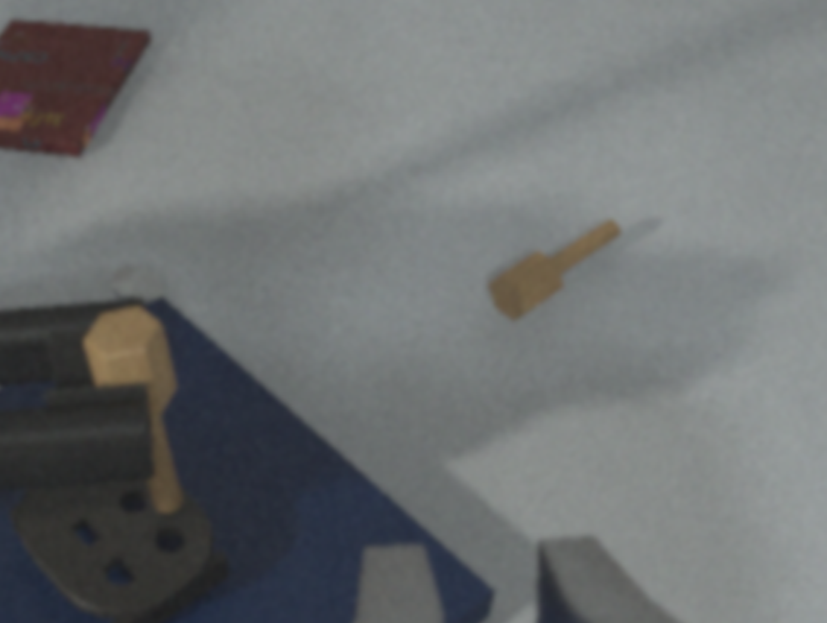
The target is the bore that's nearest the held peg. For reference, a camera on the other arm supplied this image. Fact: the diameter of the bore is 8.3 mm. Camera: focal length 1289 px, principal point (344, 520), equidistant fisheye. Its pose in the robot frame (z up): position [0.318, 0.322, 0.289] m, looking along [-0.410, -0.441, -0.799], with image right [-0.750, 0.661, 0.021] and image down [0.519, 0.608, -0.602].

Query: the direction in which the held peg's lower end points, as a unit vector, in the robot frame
[-0.04, 0.11, -0.99]
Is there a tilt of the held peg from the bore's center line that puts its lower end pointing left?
No
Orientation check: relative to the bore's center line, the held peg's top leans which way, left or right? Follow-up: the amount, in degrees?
Left, 5°
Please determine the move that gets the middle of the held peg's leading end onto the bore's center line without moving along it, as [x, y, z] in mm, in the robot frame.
[0.3, -1.1, 0.0]
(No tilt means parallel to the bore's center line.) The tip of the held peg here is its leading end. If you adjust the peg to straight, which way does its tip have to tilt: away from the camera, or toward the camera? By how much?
Away from the camera, 4 degrees
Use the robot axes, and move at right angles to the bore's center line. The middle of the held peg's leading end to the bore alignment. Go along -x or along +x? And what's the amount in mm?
+x, 0.3 mm
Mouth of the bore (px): (170, 539)
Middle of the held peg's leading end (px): (168, 501)
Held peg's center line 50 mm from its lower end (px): (127, 350)
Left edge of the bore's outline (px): (154, 541)
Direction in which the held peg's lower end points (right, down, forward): [0.08, 0.64, 0.76]
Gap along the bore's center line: 16.5 mm
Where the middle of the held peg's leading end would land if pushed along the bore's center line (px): (173, 541)
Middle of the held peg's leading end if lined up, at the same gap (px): (164, 499)
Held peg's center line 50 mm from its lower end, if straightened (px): (148, 358)
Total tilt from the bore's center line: 6°
